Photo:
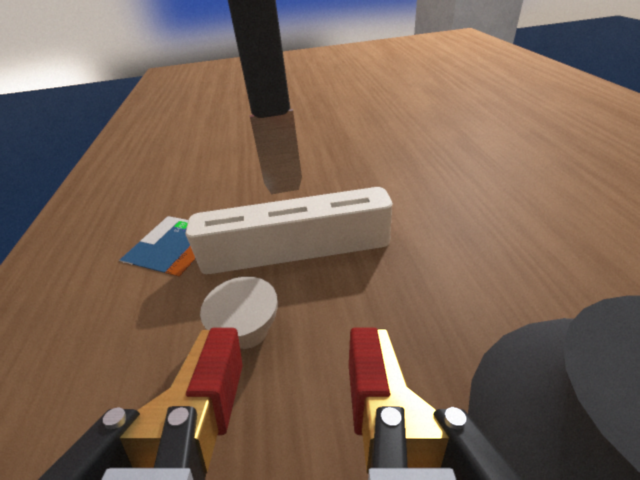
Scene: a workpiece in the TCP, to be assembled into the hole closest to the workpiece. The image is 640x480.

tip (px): (285, 191)
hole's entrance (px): (287, 211)
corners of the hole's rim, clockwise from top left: (268, 212), (306, 206), (307, 211), (268, 216)
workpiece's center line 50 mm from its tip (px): (269, 102)
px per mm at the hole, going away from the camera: 0.9
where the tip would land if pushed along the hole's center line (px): (289, 219)
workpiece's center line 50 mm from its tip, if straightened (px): (270, 102)
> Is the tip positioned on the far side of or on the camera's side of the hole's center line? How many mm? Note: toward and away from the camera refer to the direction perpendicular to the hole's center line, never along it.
camera's side, 8.5 mm
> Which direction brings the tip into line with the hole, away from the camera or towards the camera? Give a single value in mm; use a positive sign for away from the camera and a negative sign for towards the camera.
8.5
